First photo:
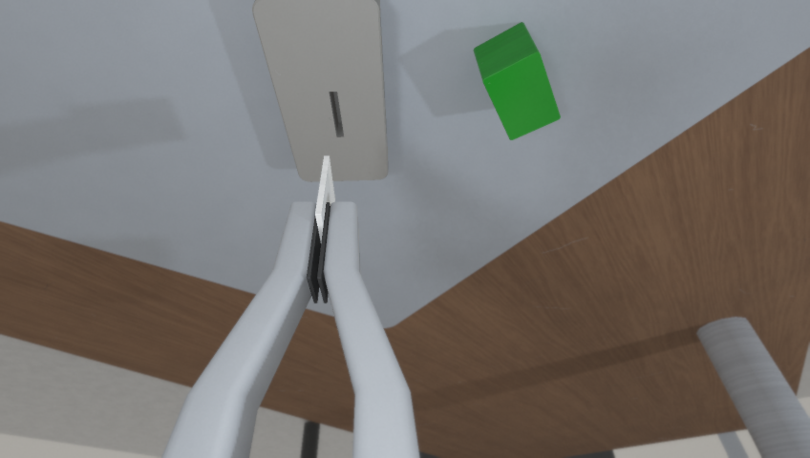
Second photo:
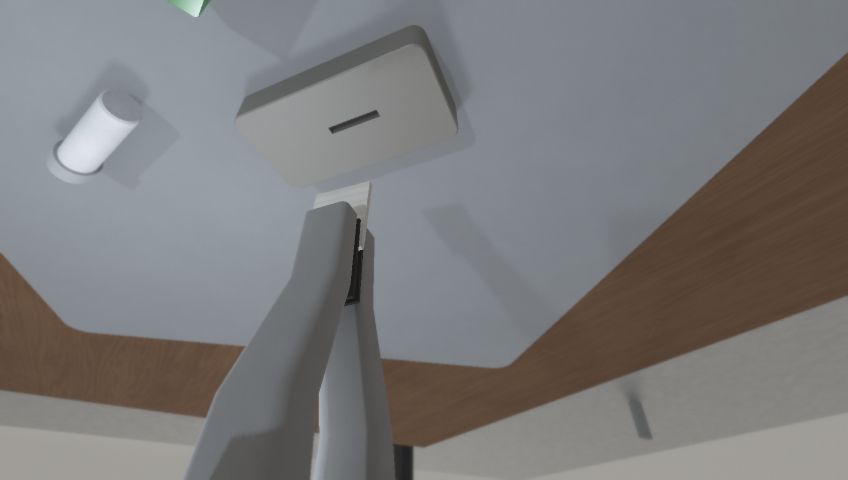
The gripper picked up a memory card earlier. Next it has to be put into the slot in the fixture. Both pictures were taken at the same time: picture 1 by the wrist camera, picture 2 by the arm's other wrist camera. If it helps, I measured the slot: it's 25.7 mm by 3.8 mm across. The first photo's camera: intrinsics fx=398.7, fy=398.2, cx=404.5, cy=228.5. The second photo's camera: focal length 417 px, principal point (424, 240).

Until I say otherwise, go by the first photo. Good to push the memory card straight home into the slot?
No. Twist the memory card 2° anticlockwise, as seen from its back end. Then push it straight in.
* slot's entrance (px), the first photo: (336, 115)
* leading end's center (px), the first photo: (330, 178)
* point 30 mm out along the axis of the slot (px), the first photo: (331, 155)
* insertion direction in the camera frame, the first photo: [-0.04, -0.77, 0.64]
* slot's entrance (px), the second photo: (353, 122)
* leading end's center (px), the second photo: (343, 189)
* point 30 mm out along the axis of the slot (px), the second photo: (347, 165)
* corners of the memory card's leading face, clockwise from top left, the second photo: (316, 194), (369, 180), (372, 184), (319, 198)
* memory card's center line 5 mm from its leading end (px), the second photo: (342, 198)
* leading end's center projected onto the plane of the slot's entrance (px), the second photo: (354, 121)
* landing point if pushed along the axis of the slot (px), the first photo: (337, 116)
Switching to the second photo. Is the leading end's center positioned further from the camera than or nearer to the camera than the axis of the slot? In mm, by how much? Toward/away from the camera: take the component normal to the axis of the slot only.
0 mm
